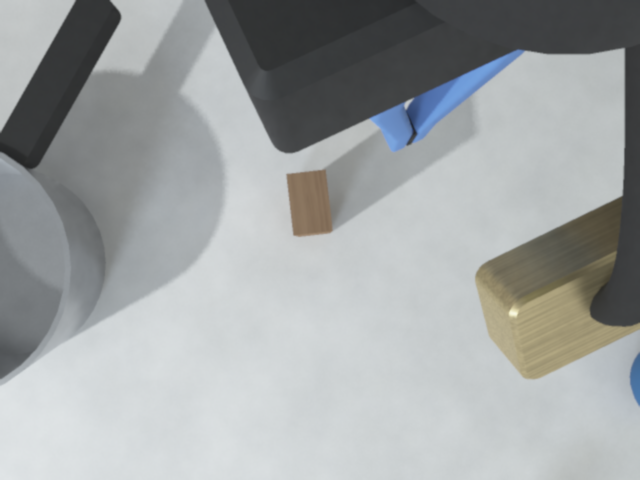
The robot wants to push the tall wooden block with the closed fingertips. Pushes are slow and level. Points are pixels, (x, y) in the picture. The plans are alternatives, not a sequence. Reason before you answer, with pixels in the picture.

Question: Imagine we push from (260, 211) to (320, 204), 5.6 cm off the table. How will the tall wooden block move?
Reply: Center of mass: (310, 207)
The push is 5.6 cm up, and the edge of the base is 1.1 cm past the center of mass.
Tipping takes table friction over about 0.2, and most tables have more.
Answer: It starts to tip over.

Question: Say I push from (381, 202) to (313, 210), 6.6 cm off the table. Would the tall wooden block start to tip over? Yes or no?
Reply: Center of mass: (310, 207)
The push is 6.6 cm up, and the edge of the base is 1.2 cm past the center of mass.
Tipping takes table friction over about 0.2, and most tables have more.
Answer: Yes
